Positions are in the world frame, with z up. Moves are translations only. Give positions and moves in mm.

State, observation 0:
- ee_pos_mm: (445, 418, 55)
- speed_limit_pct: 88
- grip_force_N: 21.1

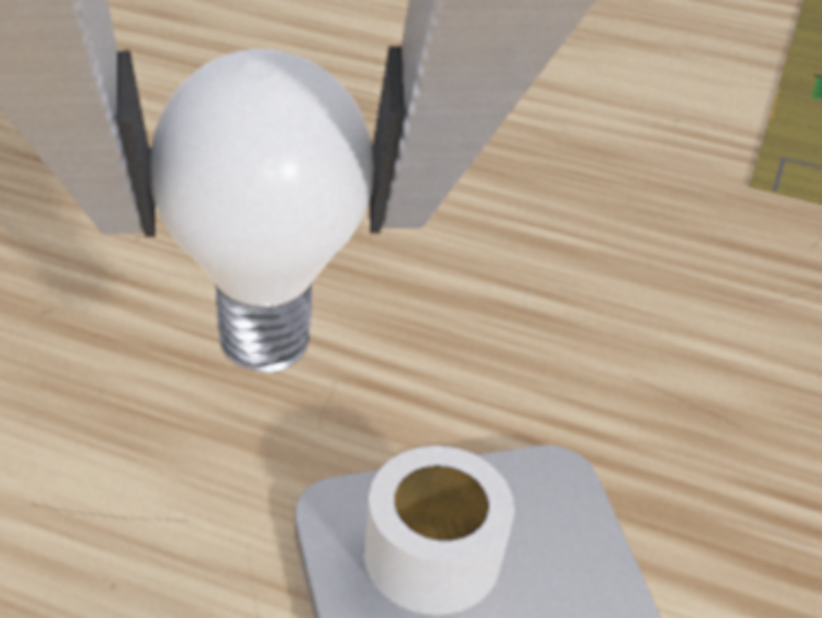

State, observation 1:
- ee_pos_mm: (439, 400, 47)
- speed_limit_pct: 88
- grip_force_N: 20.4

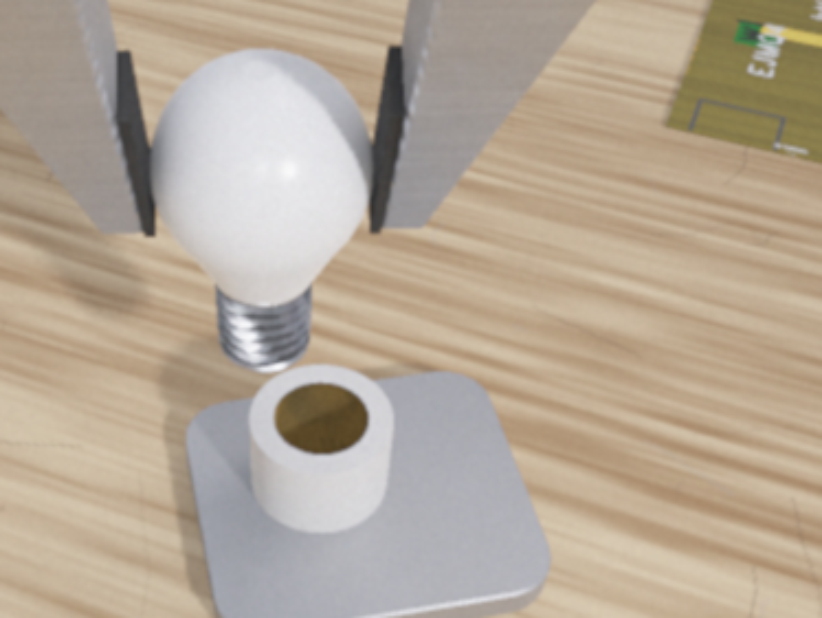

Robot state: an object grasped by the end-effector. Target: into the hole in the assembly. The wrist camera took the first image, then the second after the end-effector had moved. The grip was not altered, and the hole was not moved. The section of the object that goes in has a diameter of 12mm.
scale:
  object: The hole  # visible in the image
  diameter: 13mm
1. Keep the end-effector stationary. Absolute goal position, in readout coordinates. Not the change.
(439, 400, 47)
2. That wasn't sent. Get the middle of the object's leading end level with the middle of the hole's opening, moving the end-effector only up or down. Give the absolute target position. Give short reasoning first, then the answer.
Now at (439, 400, 47)
Move by (0, 0, -12)
x: 439 + 0 = 439
y: 400 + 0 = 400
z: 47 - 12 = 35
=> (439, 400, 35)
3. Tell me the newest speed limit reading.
88%
